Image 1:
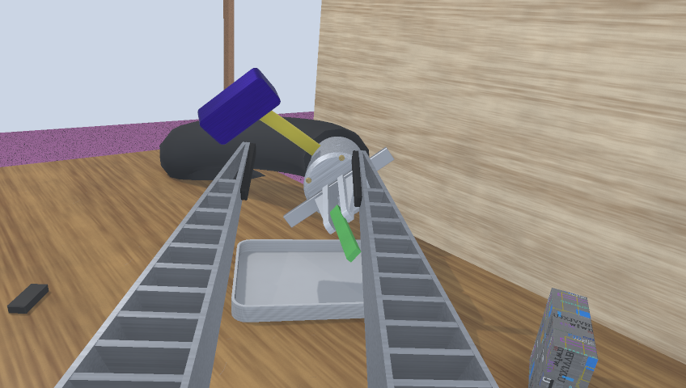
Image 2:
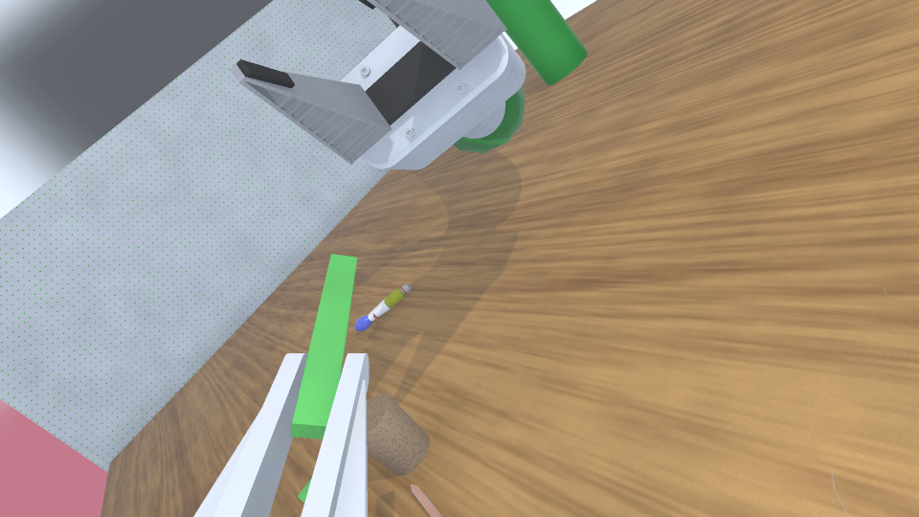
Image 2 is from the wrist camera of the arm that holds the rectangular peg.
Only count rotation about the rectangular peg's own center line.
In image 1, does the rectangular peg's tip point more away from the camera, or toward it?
Toward

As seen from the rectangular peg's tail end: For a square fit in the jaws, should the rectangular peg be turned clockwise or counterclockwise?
Counterclockwise

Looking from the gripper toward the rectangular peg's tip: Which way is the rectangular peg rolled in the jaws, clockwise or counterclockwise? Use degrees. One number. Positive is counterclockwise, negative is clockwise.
-12

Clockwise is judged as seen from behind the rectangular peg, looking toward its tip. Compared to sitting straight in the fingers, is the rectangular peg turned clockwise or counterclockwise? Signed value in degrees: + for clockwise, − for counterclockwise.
+12

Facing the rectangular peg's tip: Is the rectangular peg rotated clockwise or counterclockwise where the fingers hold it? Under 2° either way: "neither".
Counterclockwise
